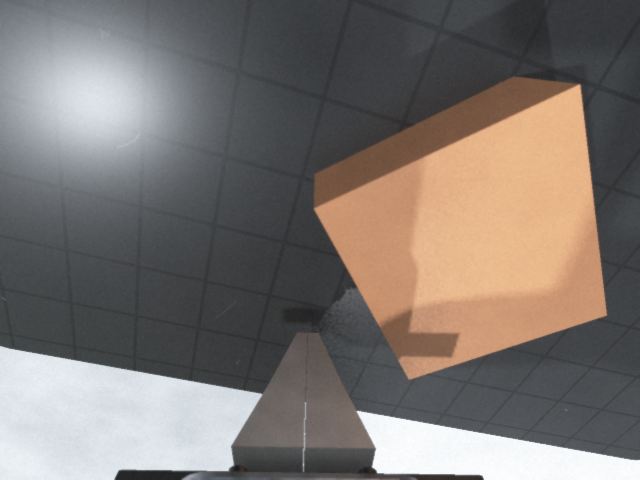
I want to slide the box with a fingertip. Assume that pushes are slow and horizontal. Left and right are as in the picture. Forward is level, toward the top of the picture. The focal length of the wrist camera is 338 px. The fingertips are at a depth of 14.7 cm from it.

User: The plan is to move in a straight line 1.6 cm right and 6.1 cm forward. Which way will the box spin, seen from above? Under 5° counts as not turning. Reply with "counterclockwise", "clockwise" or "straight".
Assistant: clockwise

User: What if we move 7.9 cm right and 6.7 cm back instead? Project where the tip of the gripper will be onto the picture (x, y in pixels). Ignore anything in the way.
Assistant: (458, 431)

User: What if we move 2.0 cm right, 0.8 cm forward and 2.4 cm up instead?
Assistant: (361, 373)
